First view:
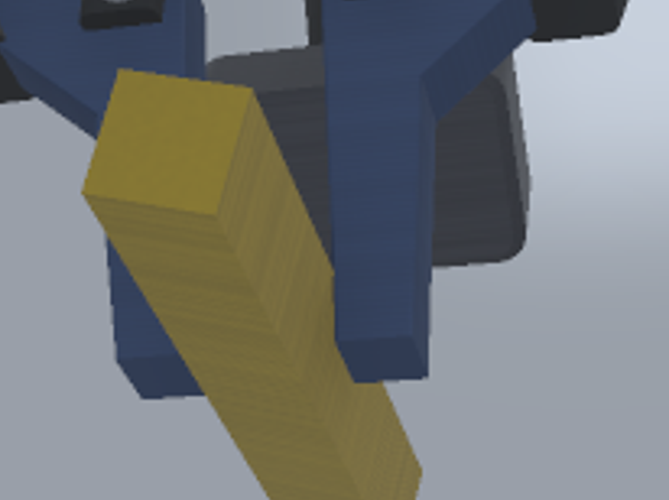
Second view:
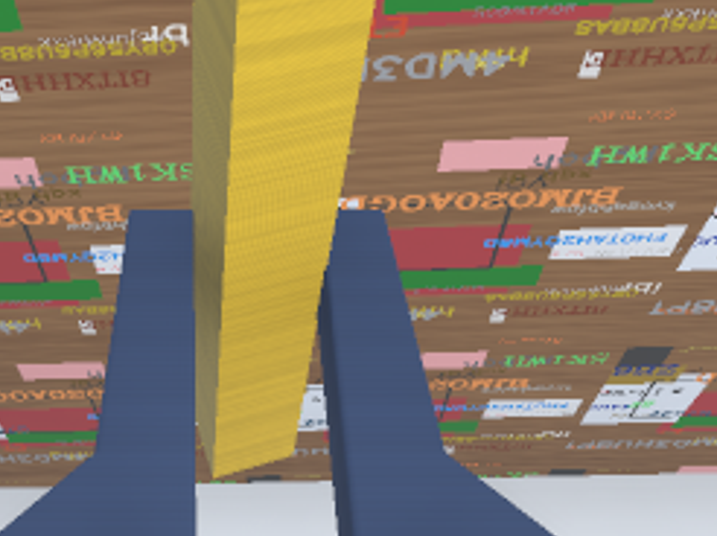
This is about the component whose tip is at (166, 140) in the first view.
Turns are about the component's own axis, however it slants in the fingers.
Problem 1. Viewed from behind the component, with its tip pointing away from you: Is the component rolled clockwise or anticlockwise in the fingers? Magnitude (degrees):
Anticlockwise, 16°
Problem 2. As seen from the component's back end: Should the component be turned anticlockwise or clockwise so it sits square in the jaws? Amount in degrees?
Clockwise, 16°
